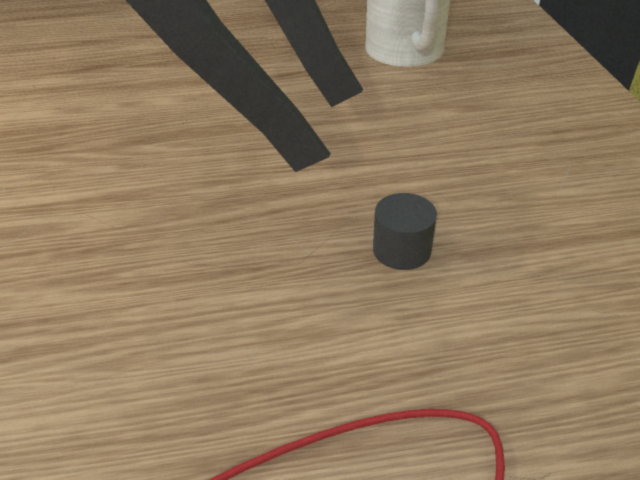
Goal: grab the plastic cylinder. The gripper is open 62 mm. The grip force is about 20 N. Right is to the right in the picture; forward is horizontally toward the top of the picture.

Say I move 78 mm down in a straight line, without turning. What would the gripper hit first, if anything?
The table
